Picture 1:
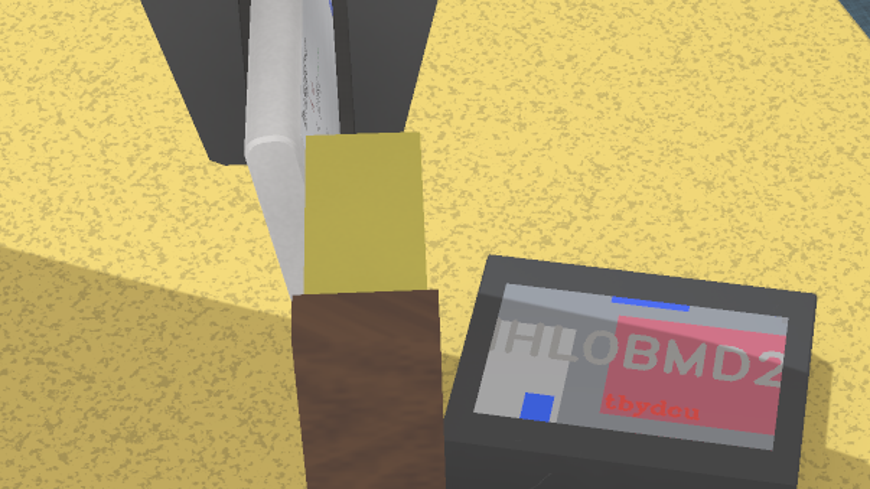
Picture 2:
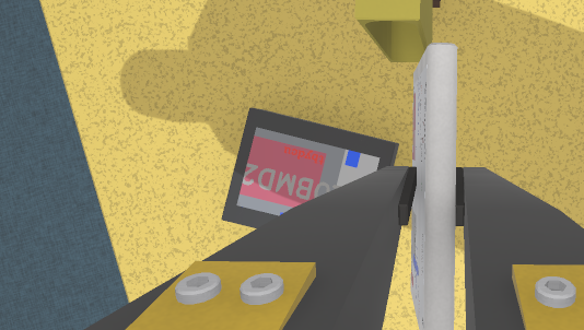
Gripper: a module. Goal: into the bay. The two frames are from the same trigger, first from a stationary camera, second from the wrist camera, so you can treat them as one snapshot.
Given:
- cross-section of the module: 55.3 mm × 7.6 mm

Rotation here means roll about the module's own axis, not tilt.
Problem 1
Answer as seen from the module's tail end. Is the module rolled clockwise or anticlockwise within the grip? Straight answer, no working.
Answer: clockwise

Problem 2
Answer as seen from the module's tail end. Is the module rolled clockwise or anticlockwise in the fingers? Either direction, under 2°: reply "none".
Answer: clockwise

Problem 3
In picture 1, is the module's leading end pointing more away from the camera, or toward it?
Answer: toward
